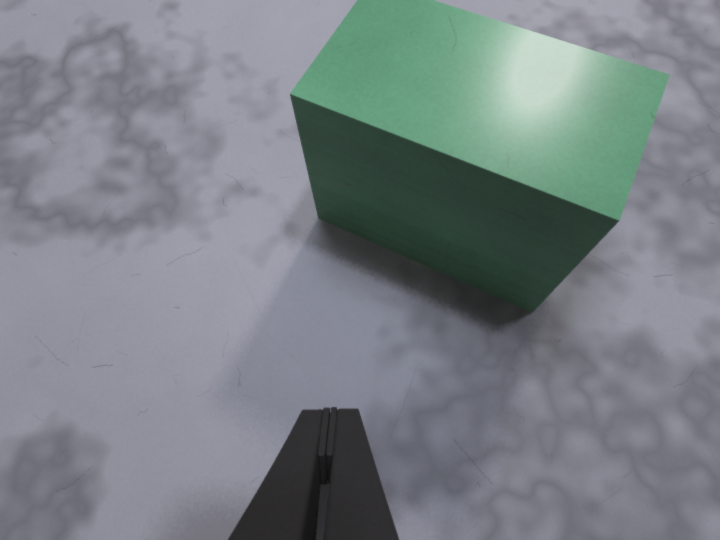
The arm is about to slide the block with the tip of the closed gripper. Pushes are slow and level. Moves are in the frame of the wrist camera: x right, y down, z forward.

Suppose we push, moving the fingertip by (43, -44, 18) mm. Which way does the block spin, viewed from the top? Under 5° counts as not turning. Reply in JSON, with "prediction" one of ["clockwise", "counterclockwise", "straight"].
{"prediction": "counterclockwise"}
